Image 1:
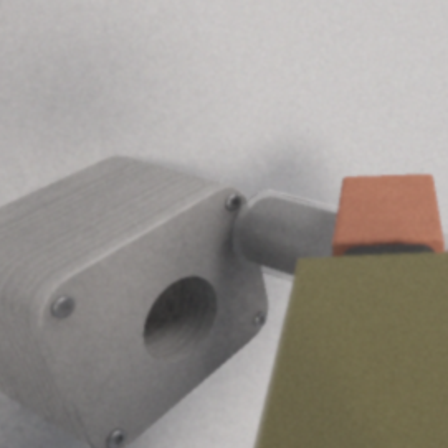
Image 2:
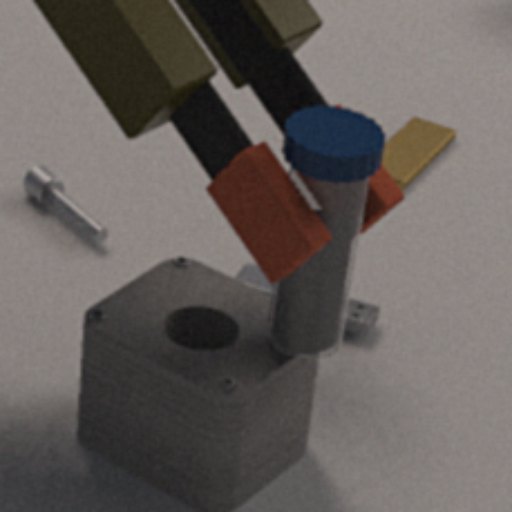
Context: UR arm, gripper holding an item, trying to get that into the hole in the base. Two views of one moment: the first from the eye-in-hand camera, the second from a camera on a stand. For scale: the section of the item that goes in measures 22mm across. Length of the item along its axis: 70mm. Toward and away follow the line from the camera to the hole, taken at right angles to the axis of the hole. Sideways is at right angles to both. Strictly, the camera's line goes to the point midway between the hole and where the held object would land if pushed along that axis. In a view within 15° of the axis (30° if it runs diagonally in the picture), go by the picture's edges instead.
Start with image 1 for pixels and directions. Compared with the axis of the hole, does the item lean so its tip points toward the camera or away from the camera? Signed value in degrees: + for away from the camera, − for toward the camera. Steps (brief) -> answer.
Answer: Tip at (259, 228)
20 mm back along its center line: (318, 245)
If it were straight, that would be at (317, 246)
The difference has a component of 0.4 px away from the camera
At about 2.32 px/mm, that's 0.4 / 2.32 = 0.2 mm
Its back end leans asin(0.2 / 20) = 1° that way, so its tip points toward the camera
Final answer: -1
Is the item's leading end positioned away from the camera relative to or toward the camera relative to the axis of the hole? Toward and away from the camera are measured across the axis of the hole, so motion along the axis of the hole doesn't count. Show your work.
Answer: Image 1: tip at (259, 228), hole at (182, 319)
Image 2: tip at (303, 339), hole at (201, 328)
Let g be the gap along the axis, d the offset away from image 1's camera, and s the offset downward in image 1
s ≈ -28.5 mm
In image 1 it looks 6.6 mm out along the axis: 0.72 g + 0.69 d + 0.08 s = 6.6
In image 2 it looks -0.3 mm out along the axis: 0.82 g - 0.57 d - 0.08 s = -0.3
Solving: g = 3.4 mm, d = 9.4 mm
Final answer: away
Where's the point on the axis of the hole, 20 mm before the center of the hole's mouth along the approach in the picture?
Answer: (240, 344)
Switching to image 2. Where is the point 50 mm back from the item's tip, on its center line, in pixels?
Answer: (325, 193)
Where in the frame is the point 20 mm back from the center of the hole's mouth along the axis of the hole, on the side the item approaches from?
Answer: (206, 271)
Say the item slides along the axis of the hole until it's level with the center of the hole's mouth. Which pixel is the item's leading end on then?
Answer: (301, 348)
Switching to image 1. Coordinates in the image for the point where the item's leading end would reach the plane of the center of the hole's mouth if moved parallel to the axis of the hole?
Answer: (251, 225)
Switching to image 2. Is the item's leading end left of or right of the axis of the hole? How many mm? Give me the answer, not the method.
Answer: right, 29.6 mm
